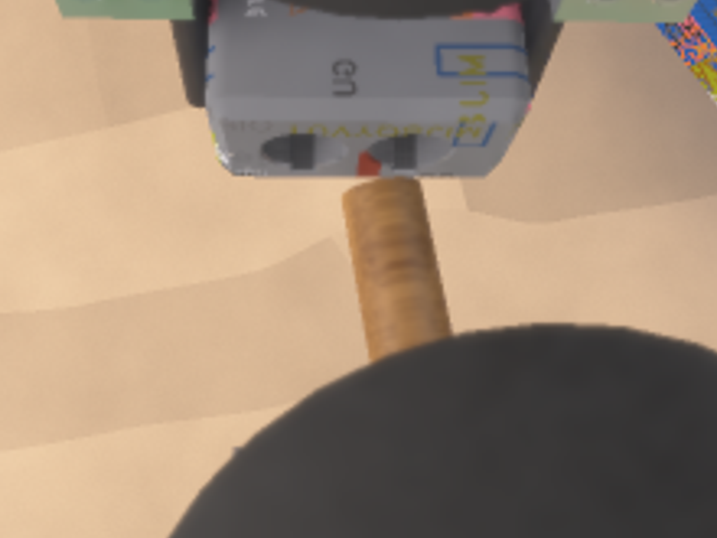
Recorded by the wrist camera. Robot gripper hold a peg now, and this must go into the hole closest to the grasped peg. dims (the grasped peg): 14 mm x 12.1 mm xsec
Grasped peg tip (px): x=381, y=192
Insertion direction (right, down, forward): [0.00, -0.93, 0.35]
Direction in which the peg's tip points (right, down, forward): [-0.15, -0.93, 0.35]
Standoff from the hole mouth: 6 mm
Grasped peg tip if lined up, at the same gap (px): x=411, y=192
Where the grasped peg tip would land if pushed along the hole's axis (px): x=380, y=152

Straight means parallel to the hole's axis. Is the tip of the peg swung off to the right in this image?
No.

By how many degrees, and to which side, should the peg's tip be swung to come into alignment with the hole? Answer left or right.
9 degrees, right

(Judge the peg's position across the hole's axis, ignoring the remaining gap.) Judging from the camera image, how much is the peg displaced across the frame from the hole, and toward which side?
4 mm toward the left

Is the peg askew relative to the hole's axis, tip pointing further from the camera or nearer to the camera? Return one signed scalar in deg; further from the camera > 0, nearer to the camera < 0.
-1
